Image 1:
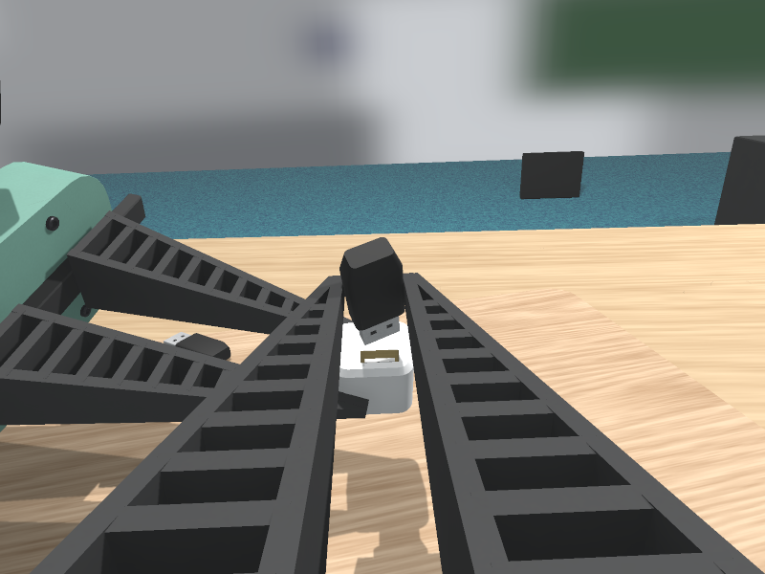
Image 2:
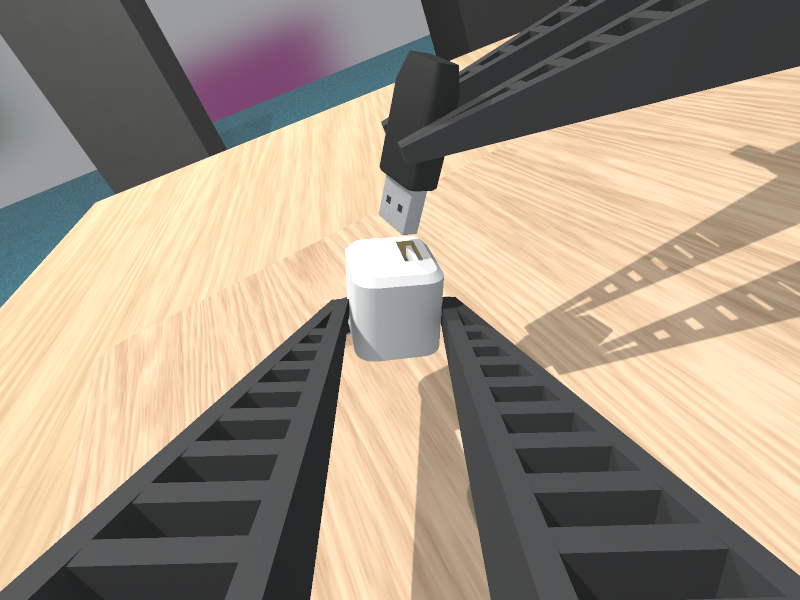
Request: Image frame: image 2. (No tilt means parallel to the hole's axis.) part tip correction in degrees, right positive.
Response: 11

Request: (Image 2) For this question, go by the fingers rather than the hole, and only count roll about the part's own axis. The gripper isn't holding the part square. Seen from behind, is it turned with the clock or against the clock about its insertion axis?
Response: It's turned against the clock.

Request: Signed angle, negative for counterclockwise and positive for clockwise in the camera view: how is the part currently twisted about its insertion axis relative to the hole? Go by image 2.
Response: -21°

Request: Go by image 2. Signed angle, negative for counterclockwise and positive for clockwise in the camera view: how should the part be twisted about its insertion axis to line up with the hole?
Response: 21°

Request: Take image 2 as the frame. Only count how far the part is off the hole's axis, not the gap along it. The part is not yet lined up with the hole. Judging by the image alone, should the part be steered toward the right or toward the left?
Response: Toward the right
